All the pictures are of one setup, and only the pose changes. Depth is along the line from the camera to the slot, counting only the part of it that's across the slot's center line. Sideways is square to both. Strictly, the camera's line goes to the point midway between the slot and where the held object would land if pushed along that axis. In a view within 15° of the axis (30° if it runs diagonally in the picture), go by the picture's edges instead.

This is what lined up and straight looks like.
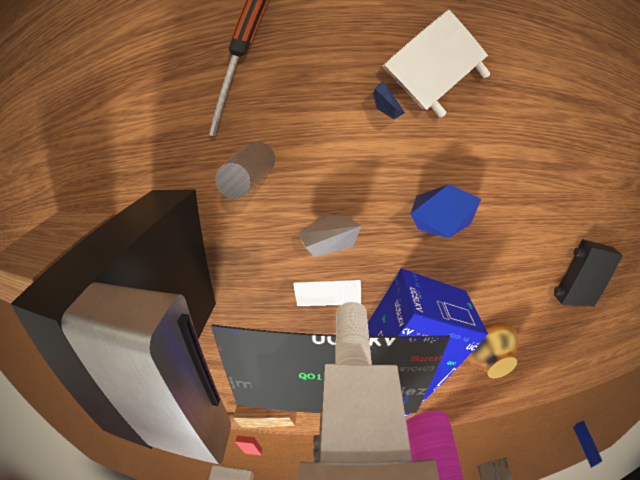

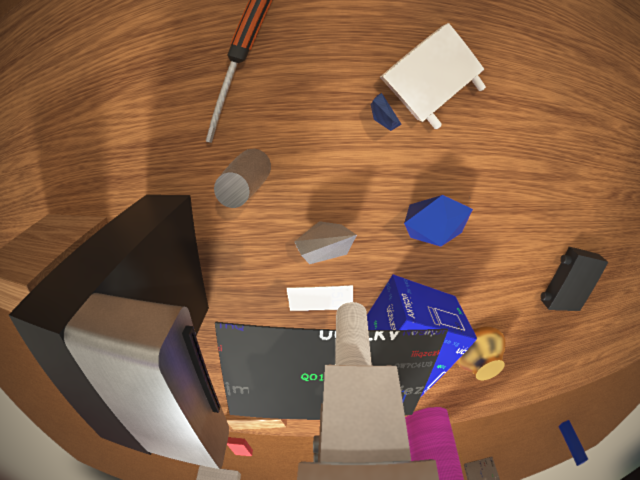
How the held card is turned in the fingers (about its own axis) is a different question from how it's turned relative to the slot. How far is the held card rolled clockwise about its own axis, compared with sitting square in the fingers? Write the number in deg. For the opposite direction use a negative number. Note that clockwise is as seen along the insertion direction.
+7

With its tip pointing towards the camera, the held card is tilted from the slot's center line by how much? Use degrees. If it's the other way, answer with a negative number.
+4

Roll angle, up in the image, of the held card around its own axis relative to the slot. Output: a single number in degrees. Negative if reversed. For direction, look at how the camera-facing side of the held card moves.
+7

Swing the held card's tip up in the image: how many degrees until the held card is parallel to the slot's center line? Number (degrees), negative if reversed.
+1

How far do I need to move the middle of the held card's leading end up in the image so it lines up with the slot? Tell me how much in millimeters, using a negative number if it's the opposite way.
-2
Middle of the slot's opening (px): (207, 376)
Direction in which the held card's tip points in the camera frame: [-0.99, -0.07, -0.14]
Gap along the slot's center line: 10 mm

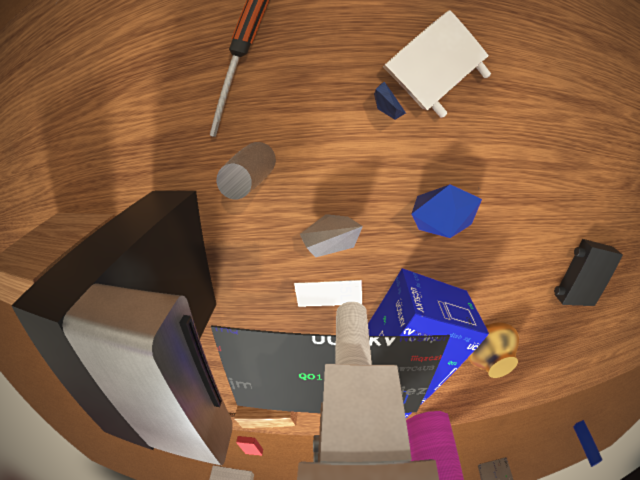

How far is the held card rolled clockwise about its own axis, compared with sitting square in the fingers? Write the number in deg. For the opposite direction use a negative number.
0

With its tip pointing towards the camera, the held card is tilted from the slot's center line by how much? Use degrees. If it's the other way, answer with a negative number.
0

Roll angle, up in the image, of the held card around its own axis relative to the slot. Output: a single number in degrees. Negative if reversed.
0

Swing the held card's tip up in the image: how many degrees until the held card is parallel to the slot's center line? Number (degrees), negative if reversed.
0

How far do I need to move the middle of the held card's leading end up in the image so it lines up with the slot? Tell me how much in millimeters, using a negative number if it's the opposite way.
0
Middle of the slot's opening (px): (206, 368)
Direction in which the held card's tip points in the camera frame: [-1.00, -0.04, -0.02]
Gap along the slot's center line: 8 mm

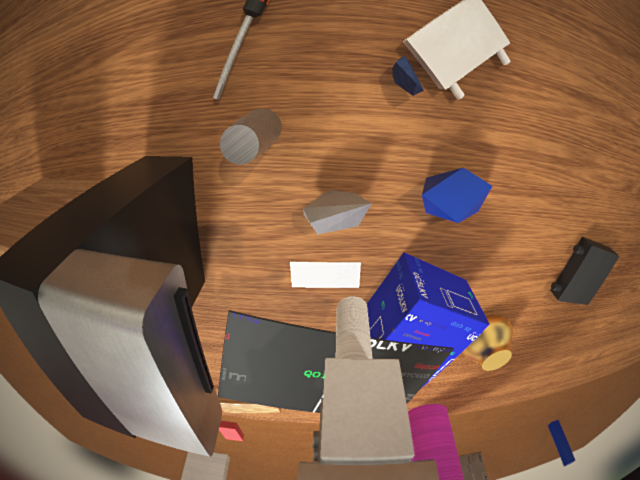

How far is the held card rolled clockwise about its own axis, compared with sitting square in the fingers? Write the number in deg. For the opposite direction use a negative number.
-1

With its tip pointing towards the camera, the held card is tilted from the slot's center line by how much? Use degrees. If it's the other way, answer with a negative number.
+12

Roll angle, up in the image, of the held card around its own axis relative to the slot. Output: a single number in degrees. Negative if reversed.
+2

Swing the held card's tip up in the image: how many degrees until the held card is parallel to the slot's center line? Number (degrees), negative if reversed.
-4

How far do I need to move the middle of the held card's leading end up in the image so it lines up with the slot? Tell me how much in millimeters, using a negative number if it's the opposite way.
+3
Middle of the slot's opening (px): (200, 350)
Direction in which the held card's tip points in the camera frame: [-0.94, -0.24, -0.24]
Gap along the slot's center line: 8 mm

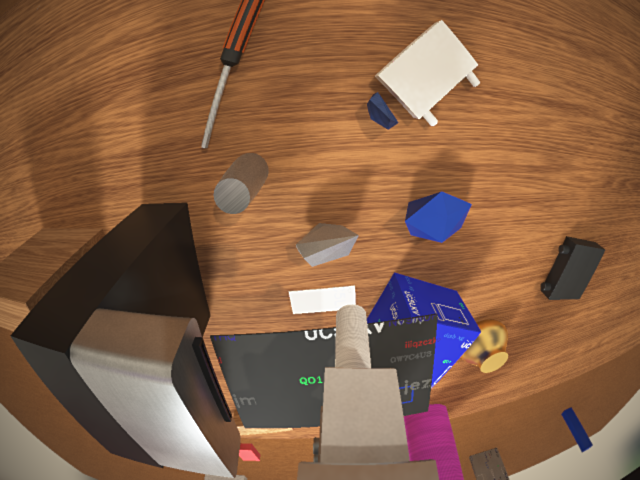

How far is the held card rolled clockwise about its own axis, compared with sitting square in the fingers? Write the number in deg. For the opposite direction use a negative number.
+13

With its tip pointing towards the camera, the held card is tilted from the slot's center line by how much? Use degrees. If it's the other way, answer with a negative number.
-6

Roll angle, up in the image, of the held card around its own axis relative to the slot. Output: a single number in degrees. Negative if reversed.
+13

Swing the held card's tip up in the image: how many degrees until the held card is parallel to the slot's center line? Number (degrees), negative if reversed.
+4

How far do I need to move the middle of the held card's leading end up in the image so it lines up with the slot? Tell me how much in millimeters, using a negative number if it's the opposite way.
0
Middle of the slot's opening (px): (218, 386)
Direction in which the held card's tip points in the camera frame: [-0.99, 0.10, -0.03]
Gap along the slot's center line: 4 mm

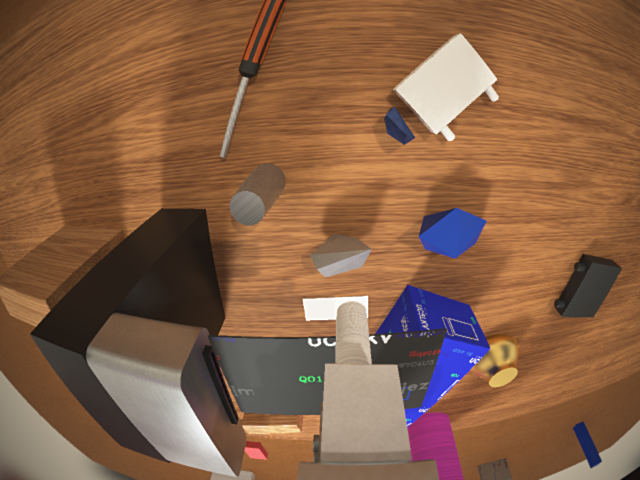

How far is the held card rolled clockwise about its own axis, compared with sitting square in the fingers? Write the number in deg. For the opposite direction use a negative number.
0

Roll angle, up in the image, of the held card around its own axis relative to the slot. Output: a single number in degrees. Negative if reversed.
0

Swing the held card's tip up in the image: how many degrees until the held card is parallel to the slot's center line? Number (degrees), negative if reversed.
+4

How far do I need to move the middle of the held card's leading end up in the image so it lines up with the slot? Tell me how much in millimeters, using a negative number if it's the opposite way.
-5
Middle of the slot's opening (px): (226, 391)
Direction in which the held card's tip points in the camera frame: [-1.00, 0.03, -0.02]
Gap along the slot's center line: 3 mm

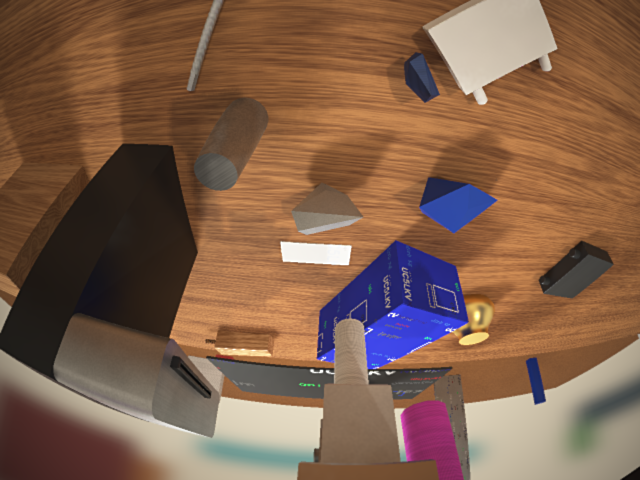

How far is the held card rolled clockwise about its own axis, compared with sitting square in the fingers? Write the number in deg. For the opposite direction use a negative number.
-22

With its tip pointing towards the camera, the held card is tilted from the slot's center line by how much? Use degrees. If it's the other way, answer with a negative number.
-7

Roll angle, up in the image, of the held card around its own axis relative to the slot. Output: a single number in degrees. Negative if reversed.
-1

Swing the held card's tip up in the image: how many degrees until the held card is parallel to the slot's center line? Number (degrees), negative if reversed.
+1

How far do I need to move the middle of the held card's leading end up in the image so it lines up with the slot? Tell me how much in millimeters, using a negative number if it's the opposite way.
-5
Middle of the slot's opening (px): (198, 382)
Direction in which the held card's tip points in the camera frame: [-1.00, -0.05, -0.01]
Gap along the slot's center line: 13 mm

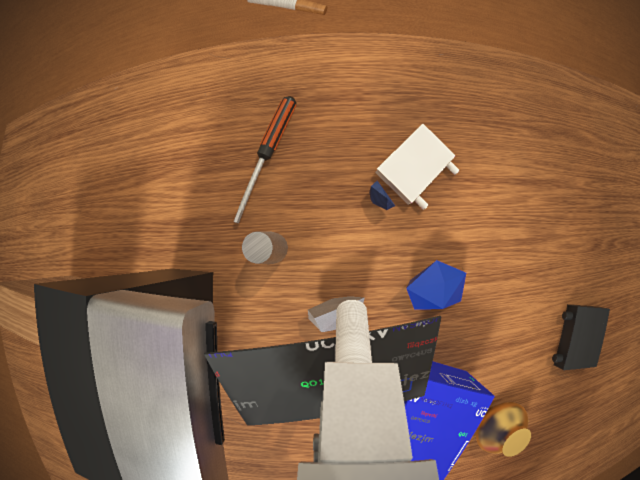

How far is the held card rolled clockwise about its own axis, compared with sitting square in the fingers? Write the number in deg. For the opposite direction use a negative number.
+1

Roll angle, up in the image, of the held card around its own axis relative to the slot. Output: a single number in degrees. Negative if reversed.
-30

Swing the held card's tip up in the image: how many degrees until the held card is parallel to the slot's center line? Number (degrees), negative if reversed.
+12

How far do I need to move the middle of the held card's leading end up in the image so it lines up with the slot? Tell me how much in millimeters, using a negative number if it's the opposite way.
+2
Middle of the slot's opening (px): (218, 388)
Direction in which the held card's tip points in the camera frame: [-0.98, 0.14, -0.10]
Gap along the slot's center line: 4 mm
